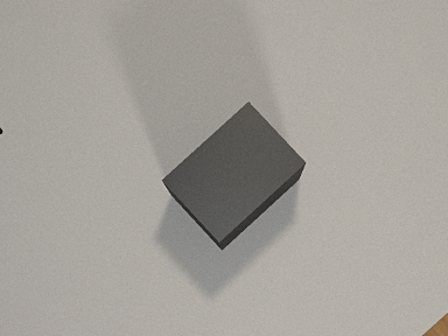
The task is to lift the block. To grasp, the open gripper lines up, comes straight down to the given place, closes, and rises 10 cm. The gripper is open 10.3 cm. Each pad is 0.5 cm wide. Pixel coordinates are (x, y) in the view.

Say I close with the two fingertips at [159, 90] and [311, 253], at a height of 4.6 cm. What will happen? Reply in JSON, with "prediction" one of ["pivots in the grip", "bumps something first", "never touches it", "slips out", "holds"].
{"prediction": "holds"}
